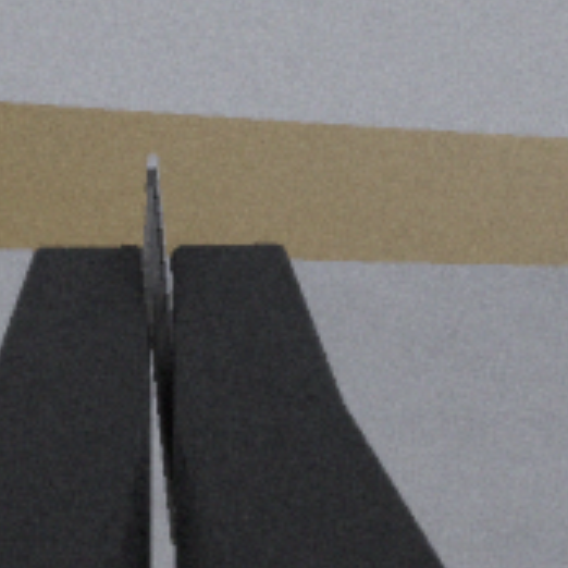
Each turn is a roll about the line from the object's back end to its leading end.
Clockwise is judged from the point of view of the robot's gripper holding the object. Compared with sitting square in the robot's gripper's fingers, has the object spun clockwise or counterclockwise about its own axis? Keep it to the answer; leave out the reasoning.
counterclockwise

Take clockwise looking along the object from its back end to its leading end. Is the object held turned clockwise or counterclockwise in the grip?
counterclockwise

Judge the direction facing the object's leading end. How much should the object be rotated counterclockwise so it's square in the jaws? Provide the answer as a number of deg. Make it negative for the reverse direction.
5

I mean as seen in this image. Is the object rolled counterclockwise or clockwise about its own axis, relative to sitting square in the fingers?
counterclockwise
